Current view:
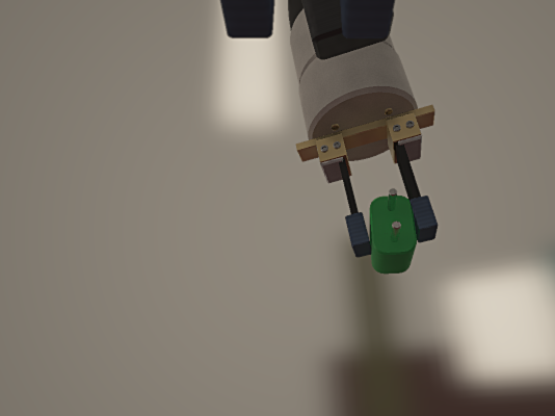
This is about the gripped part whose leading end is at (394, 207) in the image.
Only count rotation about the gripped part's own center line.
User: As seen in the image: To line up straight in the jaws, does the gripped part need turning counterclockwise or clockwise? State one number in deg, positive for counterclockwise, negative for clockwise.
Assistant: 9

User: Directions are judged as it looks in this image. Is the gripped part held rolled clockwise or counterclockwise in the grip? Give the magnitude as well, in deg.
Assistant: 9 degrees clockwise
